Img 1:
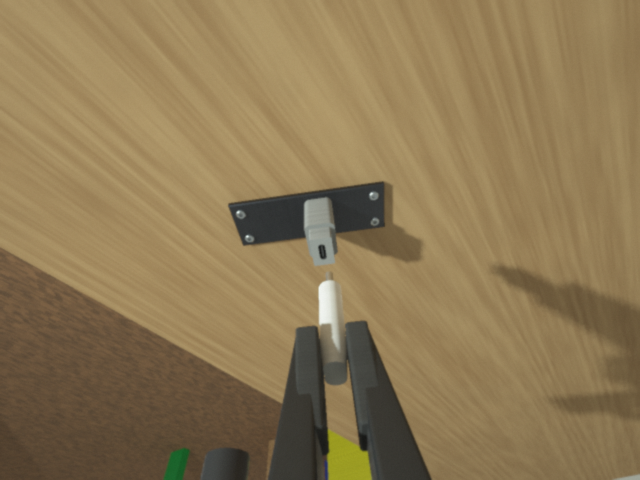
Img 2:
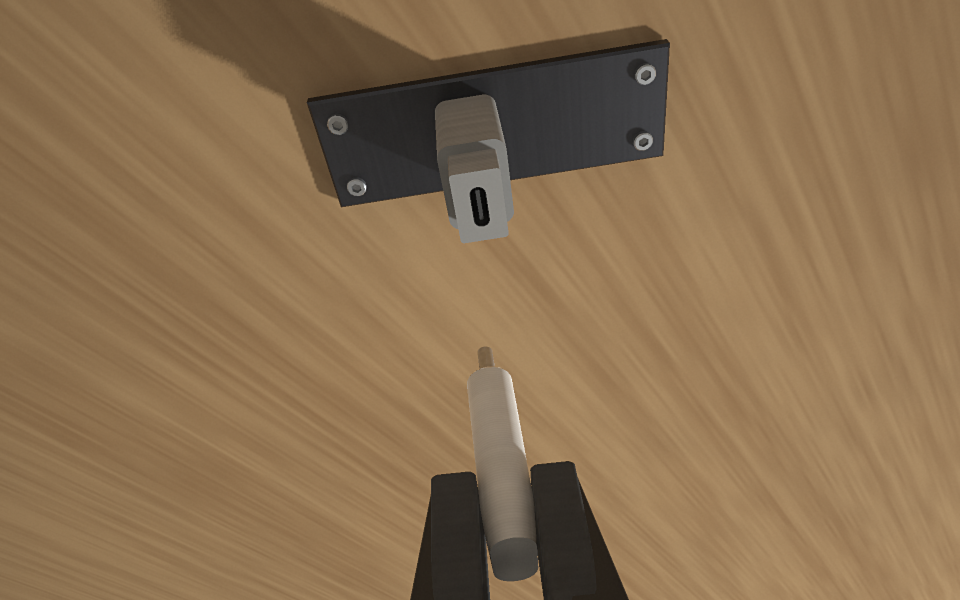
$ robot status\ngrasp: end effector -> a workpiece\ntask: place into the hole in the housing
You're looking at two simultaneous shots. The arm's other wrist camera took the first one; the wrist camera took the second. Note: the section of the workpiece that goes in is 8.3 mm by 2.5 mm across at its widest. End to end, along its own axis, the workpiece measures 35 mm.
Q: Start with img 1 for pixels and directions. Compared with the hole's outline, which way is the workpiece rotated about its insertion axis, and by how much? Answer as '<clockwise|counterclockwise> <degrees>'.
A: clockwise 3
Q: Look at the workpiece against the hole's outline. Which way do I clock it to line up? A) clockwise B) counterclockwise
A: B
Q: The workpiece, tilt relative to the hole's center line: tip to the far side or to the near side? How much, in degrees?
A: Far side, 1°
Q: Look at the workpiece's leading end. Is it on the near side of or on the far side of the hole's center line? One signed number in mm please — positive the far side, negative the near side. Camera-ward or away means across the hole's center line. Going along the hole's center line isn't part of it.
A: -12.5
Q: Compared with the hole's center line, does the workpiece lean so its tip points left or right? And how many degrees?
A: Right, 1°
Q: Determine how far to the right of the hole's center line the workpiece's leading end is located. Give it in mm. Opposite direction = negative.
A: 2.0
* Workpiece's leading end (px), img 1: (329, 279)
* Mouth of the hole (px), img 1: (322, 252)
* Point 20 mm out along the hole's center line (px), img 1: (324, 284)
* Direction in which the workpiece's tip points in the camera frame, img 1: [-0.02, -0.61, 0.80]
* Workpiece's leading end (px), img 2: (486, 362)
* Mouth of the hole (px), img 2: (479, 207)
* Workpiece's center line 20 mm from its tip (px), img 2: (500, 462)
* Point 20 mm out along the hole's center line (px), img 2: (488, 269)
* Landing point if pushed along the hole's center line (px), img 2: (474, 260)
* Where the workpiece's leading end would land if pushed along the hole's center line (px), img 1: (325, 229)
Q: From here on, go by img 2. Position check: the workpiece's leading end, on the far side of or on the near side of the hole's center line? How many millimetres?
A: Far side, 12.4 mm
